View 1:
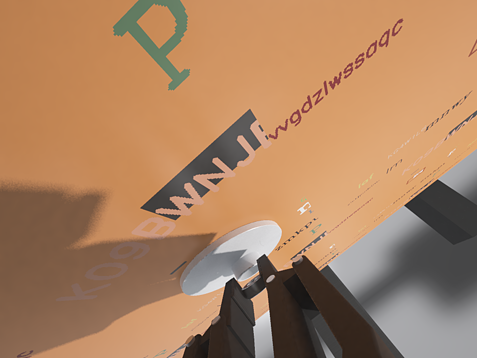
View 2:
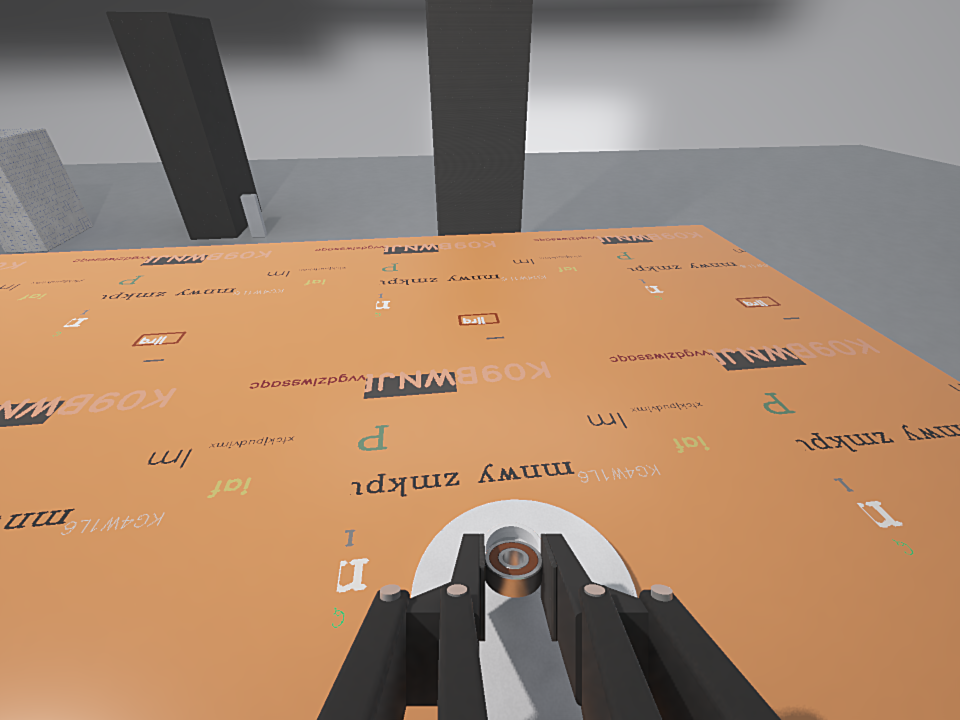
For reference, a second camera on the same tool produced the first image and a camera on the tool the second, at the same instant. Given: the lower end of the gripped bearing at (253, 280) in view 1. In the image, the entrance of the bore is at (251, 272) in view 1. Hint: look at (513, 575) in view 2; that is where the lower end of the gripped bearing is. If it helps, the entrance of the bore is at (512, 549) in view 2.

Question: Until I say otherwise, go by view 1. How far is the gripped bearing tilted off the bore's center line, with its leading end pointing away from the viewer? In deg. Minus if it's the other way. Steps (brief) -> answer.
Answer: If it were straight, the gripped bearing would be seen about 78° from end-on
It's seen about 97° from end-on
Its back end leans 97 - 78 = 19° away from the viewer, so its leading end points toward the viewer
Answer: -19
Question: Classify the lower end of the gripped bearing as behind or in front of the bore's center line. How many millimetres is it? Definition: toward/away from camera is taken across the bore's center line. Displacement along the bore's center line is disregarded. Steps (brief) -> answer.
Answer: View 1: leading end at (253, 280), bore at (251, 272)
View 2: leading end at (513, 575), bore at (512, 549)
Let g be the gap along the axis, d the offset away from view 1's camera, and s the offset to the right in view 1
s ≈ -1.9 mm
In view 1 it looks 4.8 mm out along the axis: 0.97 g + 0.25 d = 4.8
In view 2 it looks -7.5 mm out along the axis: 0.54 g + 0.84 d + 0.07 s = -7.5
Solving: g = 8.6 mm, d = -14.3 mm
Answer: In front, 14.3 mm
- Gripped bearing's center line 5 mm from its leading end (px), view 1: (257, 288)
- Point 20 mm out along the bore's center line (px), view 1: (267, 299)
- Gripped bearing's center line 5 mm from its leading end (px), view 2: (513, 562)
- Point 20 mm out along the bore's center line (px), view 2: (514, 513)
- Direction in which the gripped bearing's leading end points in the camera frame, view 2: [-0.01, 0.97, 0.25]
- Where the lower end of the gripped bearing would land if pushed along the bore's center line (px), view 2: (511, 590)
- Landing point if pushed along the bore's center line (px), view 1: (246, 268)
